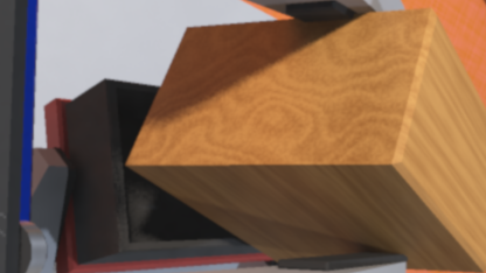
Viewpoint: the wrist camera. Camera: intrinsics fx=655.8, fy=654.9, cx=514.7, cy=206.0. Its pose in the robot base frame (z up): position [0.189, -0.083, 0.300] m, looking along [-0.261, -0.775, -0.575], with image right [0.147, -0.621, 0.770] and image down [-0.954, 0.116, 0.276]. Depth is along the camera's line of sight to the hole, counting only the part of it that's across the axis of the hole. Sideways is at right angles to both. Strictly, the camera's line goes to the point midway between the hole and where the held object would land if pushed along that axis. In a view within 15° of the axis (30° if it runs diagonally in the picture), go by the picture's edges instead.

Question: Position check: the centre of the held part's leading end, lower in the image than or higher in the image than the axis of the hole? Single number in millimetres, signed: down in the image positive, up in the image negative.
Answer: -2.7
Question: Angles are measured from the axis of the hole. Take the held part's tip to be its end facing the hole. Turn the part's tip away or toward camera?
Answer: away
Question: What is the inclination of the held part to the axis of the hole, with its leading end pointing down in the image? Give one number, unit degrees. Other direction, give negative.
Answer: -16.9
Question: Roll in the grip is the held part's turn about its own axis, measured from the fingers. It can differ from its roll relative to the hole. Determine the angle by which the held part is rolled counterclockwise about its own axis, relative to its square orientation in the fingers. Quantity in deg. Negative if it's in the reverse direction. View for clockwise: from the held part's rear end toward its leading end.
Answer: -24.5
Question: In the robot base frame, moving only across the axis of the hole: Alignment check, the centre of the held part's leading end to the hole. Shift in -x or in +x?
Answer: -x
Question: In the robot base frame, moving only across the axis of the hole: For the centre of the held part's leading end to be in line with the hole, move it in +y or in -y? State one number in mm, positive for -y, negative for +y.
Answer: 5.5
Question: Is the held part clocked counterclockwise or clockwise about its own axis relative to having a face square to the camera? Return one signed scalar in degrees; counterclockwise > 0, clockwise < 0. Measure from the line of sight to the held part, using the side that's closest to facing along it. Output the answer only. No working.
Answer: -30.4
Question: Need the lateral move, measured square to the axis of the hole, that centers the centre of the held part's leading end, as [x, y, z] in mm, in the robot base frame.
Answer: [-1.2, -5.5, 0.2]
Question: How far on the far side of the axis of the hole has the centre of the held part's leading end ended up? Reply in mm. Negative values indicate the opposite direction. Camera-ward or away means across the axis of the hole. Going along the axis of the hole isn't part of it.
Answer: -5.0
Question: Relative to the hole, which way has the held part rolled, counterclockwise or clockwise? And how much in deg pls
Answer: Clockwise, 24.5°
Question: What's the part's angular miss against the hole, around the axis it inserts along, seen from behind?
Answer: 24.5 degrees clockwise
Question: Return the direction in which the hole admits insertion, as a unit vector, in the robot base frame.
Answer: [-0.44, 0.07, -0.90]
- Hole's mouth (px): x=235, y=169
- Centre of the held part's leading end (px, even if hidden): x=233, y=156
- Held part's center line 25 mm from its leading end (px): x=335, y=156
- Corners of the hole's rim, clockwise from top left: x=115, y=87, x=315, y=114, x=329, y=234, x=129, y=243
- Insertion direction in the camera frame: [-0.80, 0.18, 0.58]
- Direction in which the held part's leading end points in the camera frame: [-0.96, -0.02, 0.29]
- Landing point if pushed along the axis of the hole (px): x=211, y=165
